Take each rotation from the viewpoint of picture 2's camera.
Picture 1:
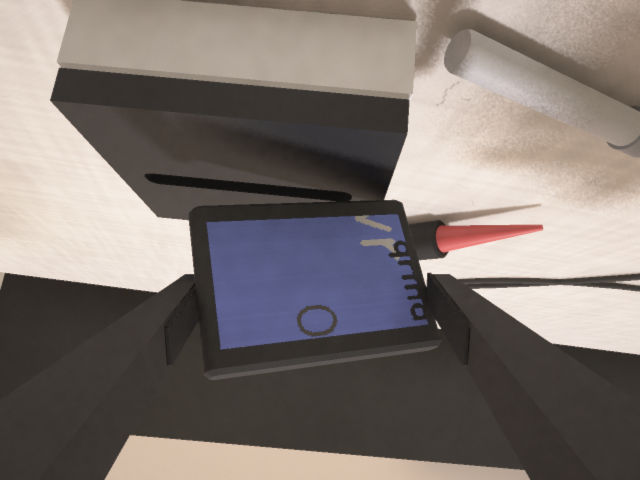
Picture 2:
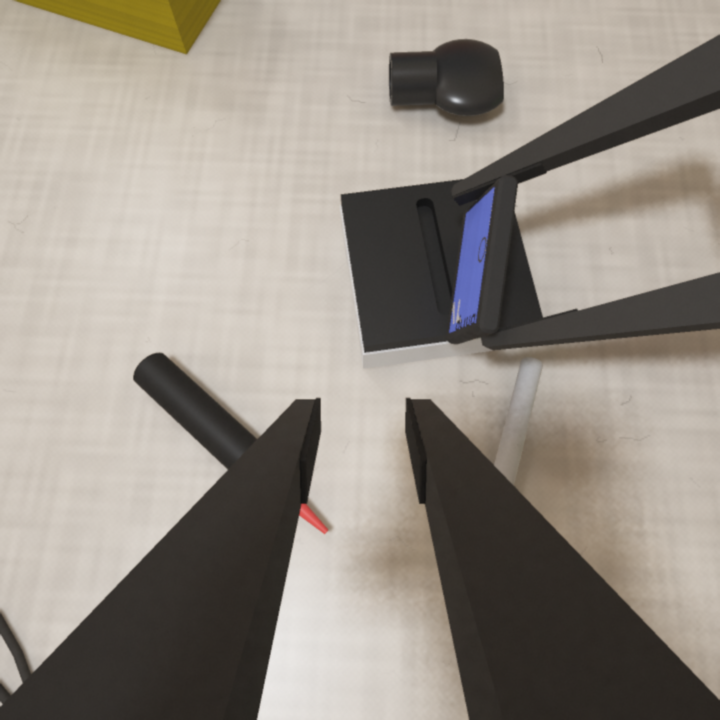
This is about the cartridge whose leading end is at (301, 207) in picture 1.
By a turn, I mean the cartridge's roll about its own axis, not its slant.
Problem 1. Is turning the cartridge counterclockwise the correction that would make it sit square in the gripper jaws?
yes
